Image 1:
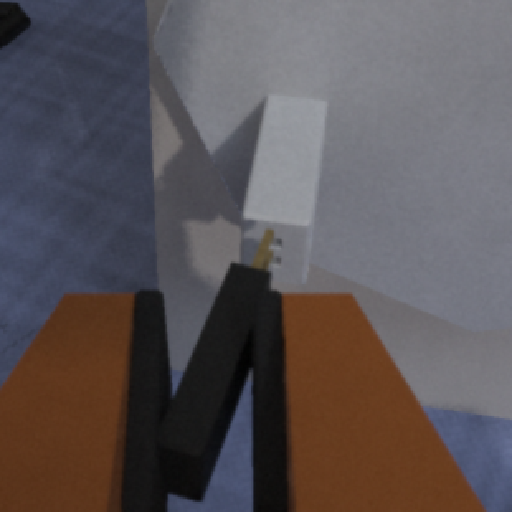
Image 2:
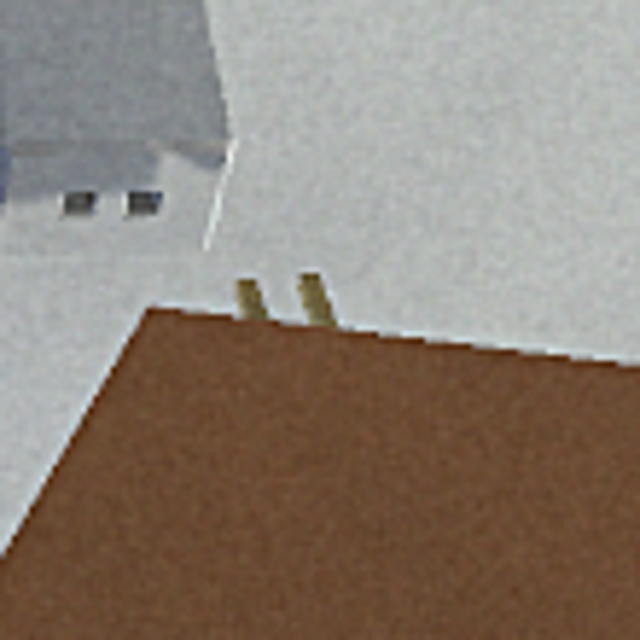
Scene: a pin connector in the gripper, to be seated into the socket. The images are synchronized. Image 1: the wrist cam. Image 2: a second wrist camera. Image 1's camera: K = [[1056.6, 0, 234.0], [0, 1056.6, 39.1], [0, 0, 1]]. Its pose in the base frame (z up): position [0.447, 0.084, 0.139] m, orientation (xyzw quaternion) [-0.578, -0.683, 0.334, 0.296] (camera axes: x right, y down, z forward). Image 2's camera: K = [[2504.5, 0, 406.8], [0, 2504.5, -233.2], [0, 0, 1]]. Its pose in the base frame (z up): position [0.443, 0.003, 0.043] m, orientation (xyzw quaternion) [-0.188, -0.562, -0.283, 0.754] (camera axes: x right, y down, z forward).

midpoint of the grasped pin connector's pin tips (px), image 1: (269, 242)
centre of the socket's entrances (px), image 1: (274, 252)
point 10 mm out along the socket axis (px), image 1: (259, 337)
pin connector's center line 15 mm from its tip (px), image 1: (218, 372)
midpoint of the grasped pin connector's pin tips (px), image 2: (276, 283)
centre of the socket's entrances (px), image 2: (110, 205)
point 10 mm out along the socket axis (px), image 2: (143, 416)
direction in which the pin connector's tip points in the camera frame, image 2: [-0.28, -0.52, 0.81]
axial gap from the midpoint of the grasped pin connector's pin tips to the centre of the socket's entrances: 4.2 mm
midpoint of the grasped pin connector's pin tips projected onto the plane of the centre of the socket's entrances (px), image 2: (258, 200)
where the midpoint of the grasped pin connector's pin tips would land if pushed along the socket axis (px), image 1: (275, 208)

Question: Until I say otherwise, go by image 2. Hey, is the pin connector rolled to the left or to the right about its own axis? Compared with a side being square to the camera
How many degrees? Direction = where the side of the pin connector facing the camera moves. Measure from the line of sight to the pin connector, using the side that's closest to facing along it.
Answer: right, 23°

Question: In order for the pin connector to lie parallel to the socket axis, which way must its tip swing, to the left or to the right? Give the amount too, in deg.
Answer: right, 5°

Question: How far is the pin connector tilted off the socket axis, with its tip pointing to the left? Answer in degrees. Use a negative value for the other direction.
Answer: 5

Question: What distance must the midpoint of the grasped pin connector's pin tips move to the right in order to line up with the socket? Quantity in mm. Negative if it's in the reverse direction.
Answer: -5.8

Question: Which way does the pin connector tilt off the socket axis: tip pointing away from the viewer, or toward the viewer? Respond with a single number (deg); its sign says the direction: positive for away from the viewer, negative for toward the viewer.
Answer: 7

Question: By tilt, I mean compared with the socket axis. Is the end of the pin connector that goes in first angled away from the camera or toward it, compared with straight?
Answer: away

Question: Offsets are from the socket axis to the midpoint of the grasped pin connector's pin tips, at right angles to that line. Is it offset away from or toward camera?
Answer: Away

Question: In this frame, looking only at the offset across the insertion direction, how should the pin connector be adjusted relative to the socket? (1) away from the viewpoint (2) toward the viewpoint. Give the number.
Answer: 2

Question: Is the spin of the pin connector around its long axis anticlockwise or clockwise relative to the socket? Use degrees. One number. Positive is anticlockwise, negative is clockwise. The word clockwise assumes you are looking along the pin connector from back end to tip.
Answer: 0

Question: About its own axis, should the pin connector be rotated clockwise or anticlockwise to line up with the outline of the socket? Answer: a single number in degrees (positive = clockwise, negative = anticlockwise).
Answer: 0

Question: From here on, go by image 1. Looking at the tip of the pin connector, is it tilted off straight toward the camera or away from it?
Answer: Away
